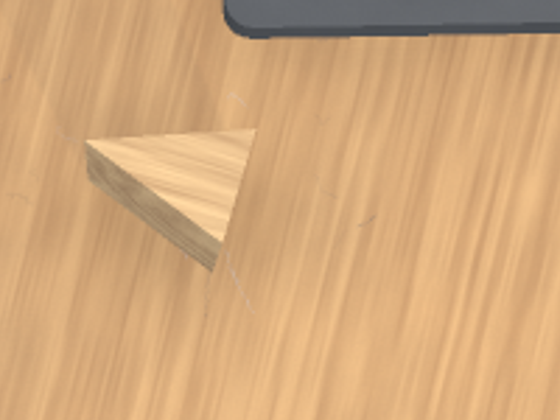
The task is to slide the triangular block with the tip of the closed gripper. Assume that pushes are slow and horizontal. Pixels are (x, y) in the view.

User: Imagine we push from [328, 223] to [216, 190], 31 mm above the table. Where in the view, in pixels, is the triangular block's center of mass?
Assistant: [184, 190]

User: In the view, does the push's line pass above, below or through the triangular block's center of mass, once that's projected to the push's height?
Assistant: Through it

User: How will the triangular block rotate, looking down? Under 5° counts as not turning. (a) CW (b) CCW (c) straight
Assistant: c
